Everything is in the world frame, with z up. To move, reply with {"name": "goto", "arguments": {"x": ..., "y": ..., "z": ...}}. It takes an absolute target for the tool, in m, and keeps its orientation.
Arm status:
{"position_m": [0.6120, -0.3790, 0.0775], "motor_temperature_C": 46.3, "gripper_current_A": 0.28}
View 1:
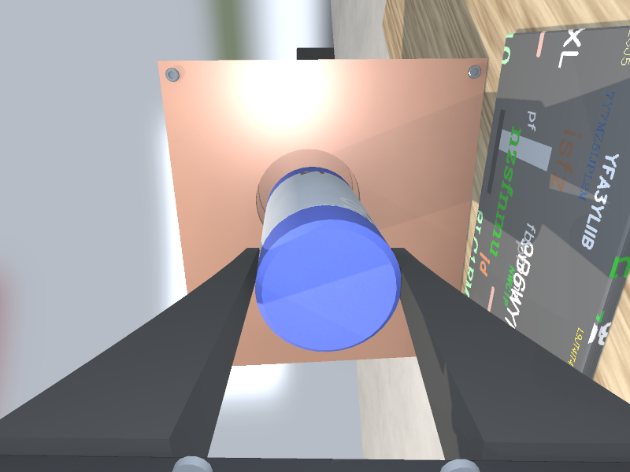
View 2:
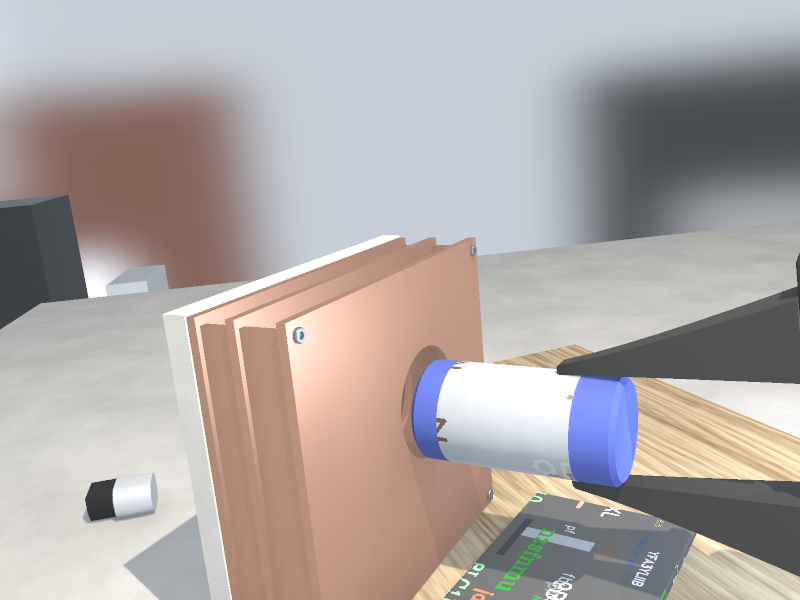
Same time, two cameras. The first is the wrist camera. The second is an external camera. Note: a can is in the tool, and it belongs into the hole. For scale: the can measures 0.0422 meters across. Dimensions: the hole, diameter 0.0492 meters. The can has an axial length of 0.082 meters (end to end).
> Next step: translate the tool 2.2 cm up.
{"name": "goto", "arguments": {"x": 0.6120, "y": -0.3790, "z": 0.0995}}
